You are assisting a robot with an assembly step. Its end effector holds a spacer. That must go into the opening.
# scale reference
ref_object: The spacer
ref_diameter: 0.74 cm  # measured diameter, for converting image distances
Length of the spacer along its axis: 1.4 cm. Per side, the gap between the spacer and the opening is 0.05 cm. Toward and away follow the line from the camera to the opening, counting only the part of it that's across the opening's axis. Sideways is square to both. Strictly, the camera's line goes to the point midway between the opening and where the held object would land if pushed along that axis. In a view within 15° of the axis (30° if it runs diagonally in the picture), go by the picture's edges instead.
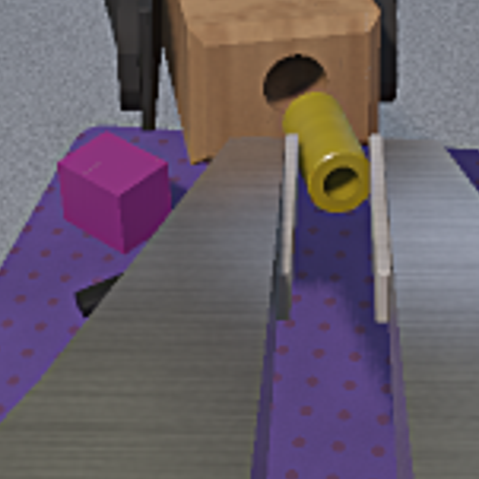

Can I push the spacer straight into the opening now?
Yes. It's lined up and straight, so guide it straight in.
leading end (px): (313, 121)
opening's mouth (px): (295, 85)
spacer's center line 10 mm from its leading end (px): (332, 163)
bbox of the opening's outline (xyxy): [263, 54, 327, 115]
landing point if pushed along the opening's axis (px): (296, 83)
